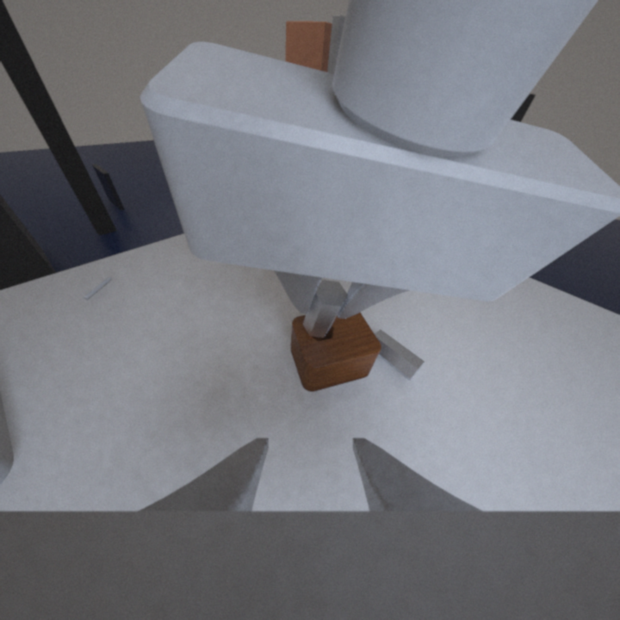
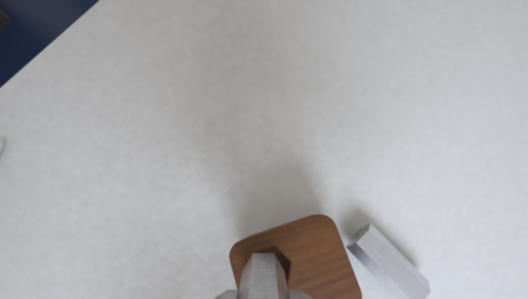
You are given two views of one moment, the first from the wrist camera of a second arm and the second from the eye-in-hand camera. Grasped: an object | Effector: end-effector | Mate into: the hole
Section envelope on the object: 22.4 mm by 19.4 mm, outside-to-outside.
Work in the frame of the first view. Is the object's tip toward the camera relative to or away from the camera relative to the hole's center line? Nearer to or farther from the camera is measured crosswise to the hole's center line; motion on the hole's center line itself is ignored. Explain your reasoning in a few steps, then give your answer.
Leading end at (316, 325), hole at (320, 329)
Gap along the axis ≈ 5.1 mm
Pushed straight in, it lands at (316, 329)
Its miss has a component of 1.0 px toward the camera
Scale that way ≈ 0.94 px/mm
Offset = 1.0 / 0.94 = 1.1 mm
So: toward
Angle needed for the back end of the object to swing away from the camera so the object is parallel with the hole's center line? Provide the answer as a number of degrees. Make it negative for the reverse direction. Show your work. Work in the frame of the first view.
If it were straight, the object would be seen about 42° from end-on
It's seen about 30° from end-on
Its back end leans 42 - 30 = 12° toward the camera, so its leading end points away from the camera
So: +12
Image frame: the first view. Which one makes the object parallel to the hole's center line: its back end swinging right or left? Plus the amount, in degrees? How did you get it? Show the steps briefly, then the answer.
Leading end at (316, 325)
30 mm back along its center line: (325, 305)
If it were straight, that would be at (321, 297)
The difference has a component of 5.5 px right
At about 1.43 px/mm, that's 5.5 / 1.43 = 3.8 mm
Its back end leans asin(3.8 / 30) = 7° that way, so its leading end points left
So: 7 degrees left
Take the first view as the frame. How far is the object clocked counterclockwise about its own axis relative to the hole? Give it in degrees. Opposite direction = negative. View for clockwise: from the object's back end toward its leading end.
-19
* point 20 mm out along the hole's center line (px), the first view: (323, 312)
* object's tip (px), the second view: (263, 271)
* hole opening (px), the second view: (271, 268)
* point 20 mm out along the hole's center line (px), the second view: (268, 277)
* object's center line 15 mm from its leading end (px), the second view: (263, 286)
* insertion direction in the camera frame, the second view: [0.09, 0.23, 0.97]
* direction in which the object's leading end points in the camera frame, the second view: [0.00, 0.00, 1.00]
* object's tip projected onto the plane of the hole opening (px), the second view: (264, 269)
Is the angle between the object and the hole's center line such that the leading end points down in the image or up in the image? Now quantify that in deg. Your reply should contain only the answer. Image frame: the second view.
14 degrees up
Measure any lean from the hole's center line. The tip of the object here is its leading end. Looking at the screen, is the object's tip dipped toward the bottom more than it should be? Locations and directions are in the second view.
No
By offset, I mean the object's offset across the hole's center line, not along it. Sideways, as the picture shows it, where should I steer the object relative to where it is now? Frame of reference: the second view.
Further right
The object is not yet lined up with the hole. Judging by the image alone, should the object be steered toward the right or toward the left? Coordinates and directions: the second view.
Toward the right
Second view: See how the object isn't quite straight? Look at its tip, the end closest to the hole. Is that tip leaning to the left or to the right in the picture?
Left
